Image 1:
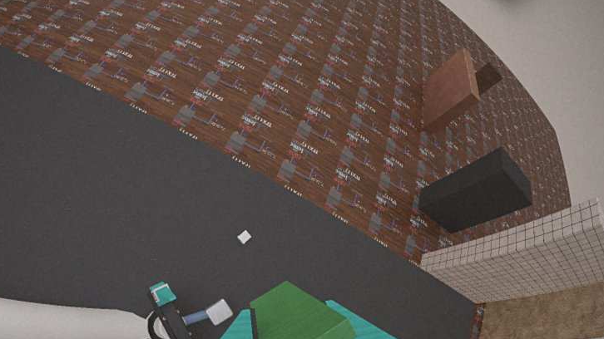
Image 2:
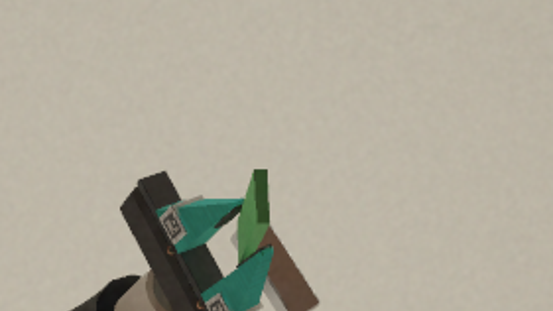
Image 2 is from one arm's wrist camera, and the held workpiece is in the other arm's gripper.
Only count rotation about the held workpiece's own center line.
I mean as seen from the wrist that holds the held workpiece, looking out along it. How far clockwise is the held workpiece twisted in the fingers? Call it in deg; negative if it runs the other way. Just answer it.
-27
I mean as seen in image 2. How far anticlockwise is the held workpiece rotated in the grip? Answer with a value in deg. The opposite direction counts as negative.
-27
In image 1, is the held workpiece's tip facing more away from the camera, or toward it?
away
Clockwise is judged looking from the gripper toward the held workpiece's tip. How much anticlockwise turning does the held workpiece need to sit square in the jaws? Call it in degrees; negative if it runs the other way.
-27
